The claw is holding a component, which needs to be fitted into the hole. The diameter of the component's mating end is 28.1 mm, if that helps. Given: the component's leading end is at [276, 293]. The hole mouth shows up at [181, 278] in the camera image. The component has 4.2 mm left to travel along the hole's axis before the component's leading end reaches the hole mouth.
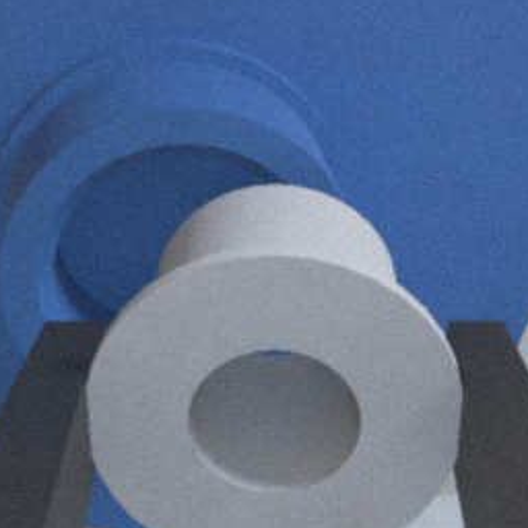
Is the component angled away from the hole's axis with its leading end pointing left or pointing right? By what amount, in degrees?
9° right
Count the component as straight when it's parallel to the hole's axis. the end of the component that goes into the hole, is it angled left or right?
right
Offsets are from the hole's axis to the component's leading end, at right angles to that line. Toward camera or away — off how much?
2.6 mm away from the camera.
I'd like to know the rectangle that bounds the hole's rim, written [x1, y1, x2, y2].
[53, 160, 305, 385]
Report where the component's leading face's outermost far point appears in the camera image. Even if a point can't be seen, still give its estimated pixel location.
[297, 391]
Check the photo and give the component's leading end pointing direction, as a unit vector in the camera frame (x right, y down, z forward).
[0.01, -0.48, 0.88]
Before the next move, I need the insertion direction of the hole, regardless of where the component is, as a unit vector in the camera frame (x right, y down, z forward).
[-0.14, -0.45, 0.88]
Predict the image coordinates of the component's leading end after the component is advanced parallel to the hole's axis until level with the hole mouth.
[271, 277]
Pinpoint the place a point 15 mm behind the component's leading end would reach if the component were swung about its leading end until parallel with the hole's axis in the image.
[295, 358]
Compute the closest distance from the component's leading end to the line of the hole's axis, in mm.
10.8
